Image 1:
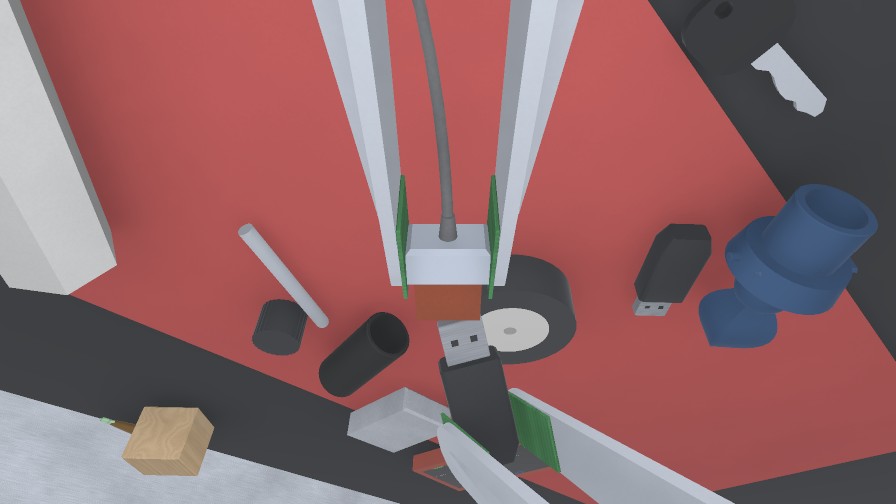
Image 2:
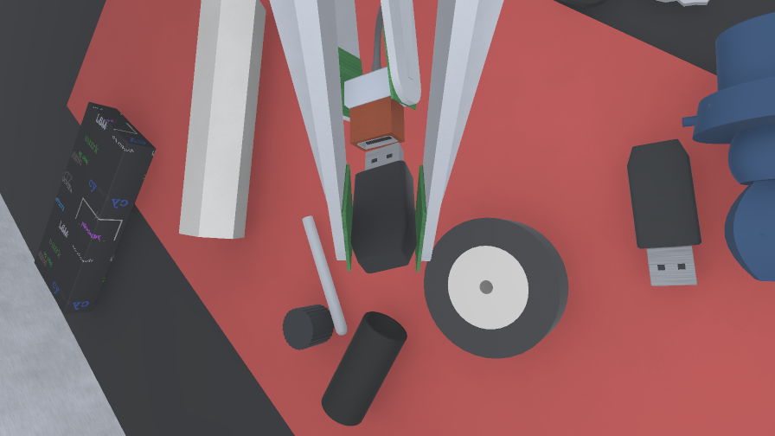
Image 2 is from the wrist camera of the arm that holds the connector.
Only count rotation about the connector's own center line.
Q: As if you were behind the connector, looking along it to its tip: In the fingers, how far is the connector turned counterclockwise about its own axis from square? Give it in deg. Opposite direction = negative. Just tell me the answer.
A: 23
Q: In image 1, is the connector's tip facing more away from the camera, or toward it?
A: toward
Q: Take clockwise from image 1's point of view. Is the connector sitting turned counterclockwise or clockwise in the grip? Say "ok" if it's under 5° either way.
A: clockwise
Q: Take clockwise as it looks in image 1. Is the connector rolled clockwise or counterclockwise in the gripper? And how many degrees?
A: clockwise, 23°
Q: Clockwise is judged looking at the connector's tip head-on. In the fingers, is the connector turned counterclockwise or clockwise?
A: clockwise
